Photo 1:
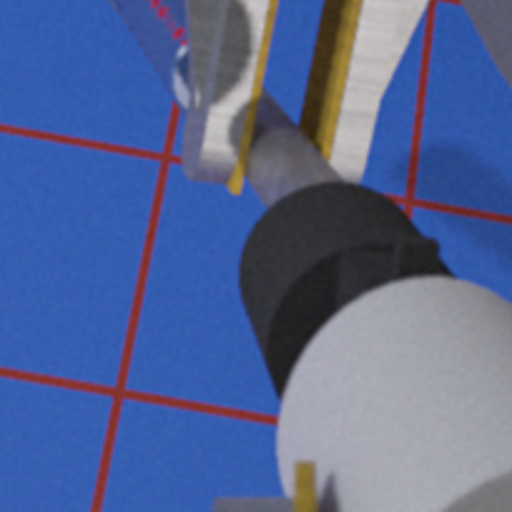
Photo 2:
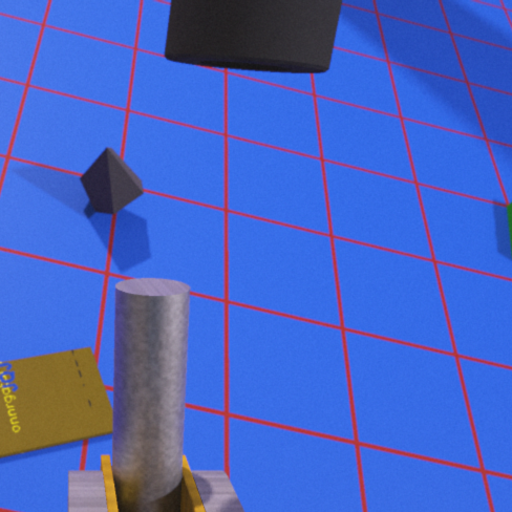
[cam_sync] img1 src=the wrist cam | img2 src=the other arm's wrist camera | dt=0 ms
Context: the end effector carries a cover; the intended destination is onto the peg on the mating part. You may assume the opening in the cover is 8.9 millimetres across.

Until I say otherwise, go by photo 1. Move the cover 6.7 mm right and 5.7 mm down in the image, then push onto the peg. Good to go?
Not yet. Swing the cover's rear end 5 deg right and 3 deg down in the image, pivoting on its leading end. Then make that move, and guide it straight on.
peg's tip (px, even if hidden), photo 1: [335, 235]
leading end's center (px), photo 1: [331, 271]
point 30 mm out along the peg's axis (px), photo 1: [431, 360]
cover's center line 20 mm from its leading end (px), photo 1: [380, 358]
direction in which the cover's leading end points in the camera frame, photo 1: [-0.13, -0.20, 0.97]
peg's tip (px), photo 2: [152, 286]
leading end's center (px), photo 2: [244, 65]
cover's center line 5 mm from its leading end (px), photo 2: [252, 11]
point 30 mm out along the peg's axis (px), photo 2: [161, 1]
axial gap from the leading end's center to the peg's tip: 23.4 mm
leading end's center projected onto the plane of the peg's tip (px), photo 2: [230, 295]
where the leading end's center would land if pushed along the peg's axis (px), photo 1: [269, 185]
